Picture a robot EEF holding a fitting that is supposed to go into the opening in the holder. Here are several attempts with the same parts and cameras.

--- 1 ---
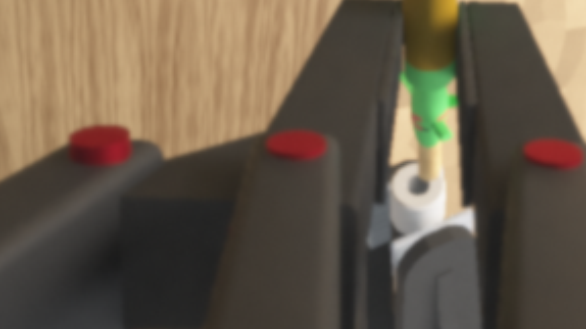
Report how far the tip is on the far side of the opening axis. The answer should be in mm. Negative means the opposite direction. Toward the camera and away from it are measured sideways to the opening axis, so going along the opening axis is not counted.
-4.6

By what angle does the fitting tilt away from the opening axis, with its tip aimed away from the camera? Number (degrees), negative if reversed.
-1.6
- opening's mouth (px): (418,185)
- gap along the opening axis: 10.8 mm

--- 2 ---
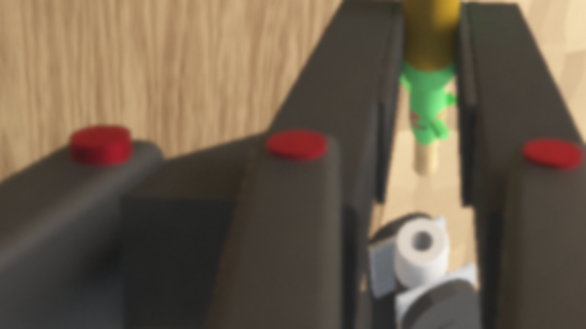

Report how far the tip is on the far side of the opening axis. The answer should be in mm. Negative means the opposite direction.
0.0

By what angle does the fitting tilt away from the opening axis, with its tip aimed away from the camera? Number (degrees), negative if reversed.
0.0
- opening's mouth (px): (421,241)
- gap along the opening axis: 22.6 mm

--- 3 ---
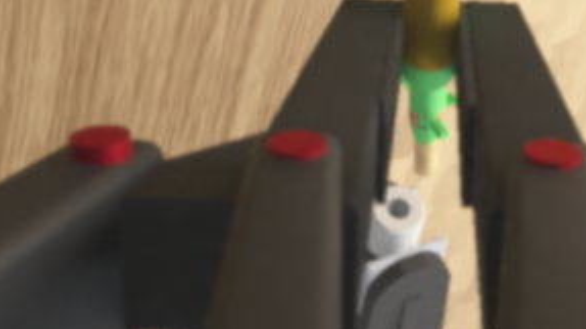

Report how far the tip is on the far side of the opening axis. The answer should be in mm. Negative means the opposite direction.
-0.2

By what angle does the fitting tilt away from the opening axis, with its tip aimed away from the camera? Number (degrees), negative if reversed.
+2.6
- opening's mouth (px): (398,208)
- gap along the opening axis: 13.5 mm

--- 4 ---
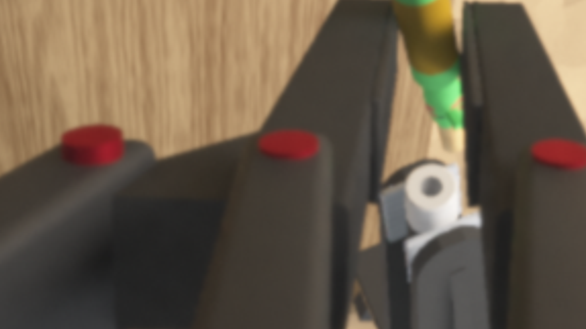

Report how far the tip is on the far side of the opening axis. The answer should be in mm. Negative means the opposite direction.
-1.0

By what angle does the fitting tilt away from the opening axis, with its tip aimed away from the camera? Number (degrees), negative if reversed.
+6.3
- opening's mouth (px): (431,186)
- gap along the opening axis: 15.1 mm

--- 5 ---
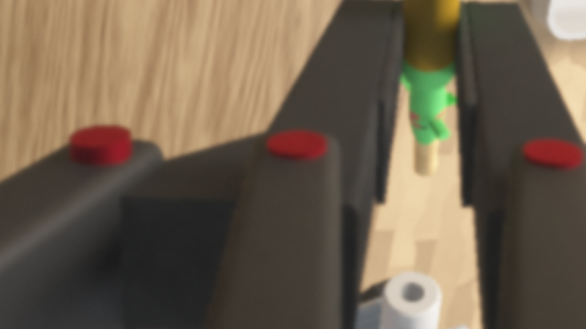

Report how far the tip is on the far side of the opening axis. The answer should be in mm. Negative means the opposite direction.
+8.0

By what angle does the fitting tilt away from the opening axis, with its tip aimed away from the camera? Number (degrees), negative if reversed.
+14.8
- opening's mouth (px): (412,292)
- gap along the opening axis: 19.5 mm

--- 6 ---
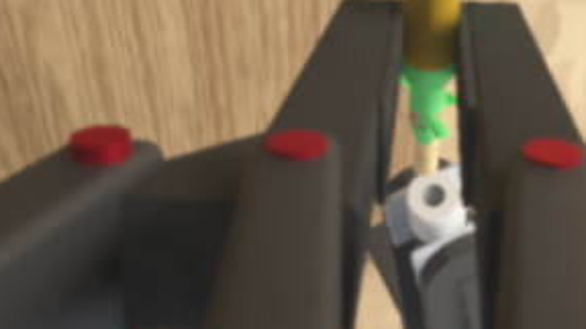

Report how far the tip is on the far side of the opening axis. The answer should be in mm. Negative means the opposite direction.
+1.9

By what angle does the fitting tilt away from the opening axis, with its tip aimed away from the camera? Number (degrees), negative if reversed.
-6.8
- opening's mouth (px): (433,195)
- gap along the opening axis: 6.6 mm

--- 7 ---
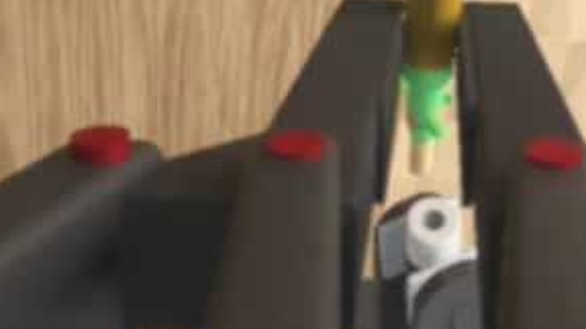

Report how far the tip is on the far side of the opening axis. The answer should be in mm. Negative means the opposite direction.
-0.2

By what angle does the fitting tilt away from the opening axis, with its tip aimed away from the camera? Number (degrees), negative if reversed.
-0.1
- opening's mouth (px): (433,219)
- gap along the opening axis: 15.7 mm

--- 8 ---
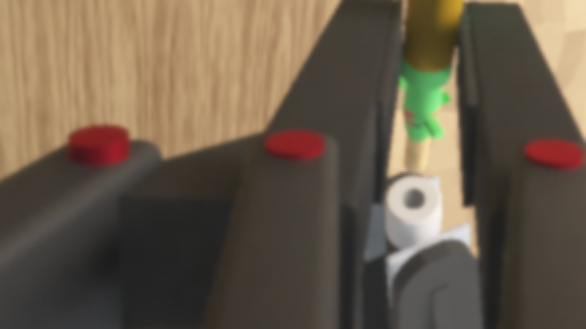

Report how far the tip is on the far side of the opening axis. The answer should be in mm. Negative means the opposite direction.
+0.1

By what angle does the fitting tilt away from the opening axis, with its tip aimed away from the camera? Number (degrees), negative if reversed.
+1.1
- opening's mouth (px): (413,198)
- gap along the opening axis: 10.0 mm
